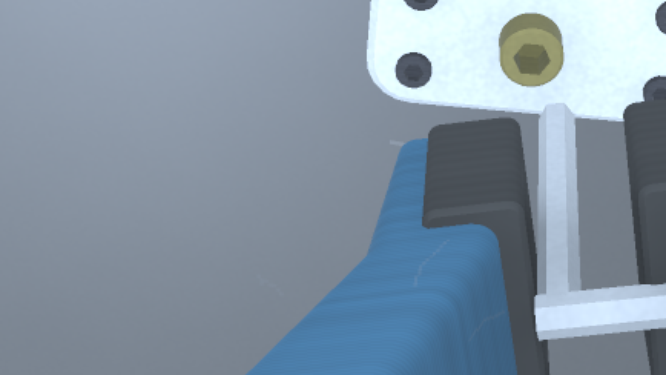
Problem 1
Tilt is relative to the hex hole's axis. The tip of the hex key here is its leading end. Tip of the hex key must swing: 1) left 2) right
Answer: 1

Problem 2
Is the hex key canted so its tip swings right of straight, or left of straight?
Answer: Right

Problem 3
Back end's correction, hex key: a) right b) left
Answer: a

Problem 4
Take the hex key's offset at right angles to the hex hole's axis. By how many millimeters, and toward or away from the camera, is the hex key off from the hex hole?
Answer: 4 mm away from the camera.

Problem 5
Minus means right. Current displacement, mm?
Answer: -2 mm

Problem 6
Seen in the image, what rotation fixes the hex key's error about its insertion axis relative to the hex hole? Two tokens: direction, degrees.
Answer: clockwise 13

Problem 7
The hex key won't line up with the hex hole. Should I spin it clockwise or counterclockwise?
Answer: Spin it 13° clockwise.
